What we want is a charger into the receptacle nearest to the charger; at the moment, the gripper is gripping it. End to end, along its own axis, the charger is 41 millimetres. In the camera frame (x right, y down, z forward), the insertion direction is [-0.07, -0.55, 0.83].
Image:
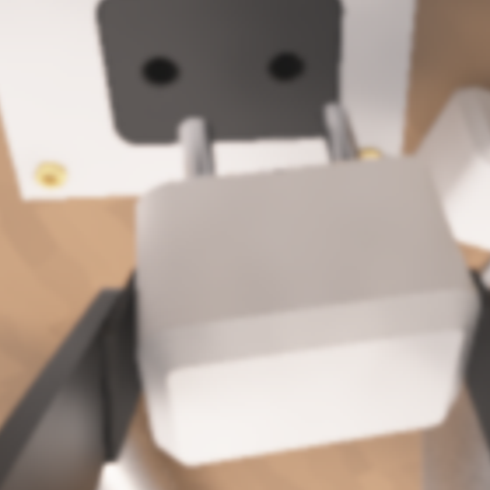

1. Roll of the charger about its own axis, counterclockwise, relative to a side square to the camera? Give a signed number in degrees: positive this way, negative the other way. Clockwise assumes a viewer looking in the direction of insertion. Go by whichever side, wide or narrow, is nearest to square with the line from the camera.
-7
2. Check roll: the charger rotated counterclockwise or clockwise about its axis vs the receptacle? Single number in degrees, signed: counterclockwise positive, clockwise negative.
0
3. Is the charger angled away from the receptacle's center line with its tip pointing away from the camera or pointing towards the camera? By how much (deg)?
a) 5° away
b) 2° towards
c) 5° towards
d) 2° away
c
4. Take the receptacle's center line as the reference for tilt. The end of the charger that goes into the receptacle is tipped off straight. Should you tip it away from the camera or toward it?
away
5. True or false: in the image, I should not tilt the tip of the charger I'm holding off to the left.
True
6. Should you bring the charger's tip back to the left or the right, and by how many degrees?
The right, 6°
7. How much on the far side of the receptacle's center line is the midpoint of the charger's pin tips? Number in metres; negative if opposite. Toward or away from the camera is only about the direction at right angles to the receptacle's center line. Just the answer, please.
-0.0005
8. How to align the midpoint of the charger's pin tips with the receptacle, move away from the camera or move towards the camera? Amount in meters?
away, 0.0005 m
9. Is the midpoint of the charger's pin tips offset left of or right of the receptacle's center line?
right
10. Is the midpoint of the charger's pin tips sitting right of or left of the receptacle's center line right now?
right
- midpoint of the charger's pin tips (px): [264, 120]
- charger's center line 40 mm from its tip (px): [315, 393]
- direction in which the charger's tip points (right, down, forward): [-0.16, -0.62, 0.77]
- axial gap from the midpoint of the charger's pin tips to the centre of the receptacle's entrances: 0.0128 m
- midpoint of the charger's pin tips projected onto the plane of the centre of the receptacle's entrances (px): [262, 67]
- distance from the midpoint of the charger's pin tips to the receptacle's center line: 0.0058 m
